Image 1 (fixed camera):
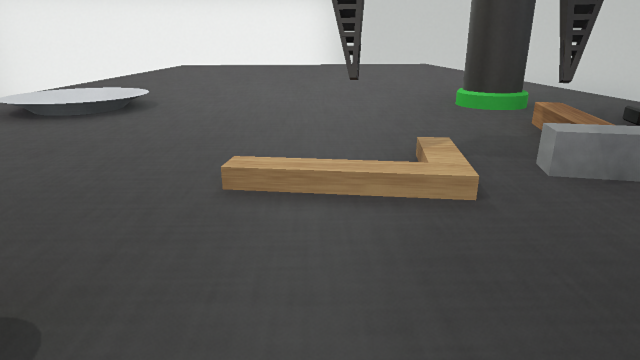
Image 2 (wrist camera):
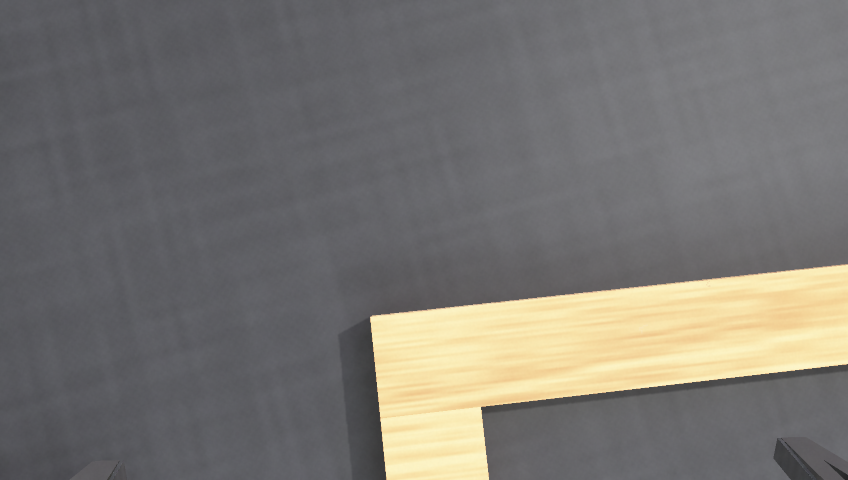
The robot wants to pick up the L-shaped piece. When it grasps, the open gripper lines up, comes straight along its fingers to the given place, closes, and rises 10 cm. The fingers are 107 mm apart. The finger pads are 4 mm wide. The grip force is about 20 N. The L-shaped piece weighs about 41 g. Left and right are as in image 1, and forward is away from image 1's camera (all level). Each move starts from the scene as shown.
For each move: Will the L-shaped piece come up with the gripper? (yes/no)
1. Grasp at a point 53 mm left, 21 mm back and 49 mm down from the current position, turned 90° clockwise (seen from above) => yes
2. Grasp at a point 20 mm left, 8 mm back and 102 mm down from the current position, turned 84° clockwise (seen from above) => no
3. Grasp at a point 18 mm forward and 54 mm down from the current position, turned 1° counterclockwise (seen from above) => yes
